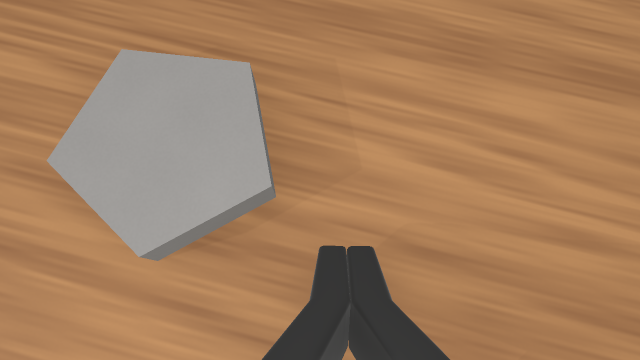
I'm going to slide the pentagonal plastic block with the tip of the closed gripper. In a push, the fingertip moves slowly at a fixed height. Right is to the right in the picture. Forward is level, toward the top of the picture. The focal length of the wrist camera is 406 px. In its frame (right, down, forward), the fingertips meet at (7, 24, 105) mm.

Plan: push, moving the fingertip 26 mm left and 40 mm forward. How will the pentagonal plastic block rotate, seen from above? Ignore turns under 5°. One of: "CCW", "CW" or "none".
CCW

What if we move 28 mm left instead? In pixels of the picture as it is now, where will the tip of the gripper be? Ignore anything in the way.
(235, 271)

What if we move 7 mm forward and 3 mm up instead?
(345, 242)

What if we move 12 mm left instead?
(299, 271)

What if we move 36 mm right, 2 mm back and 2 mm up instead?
(487, 279)
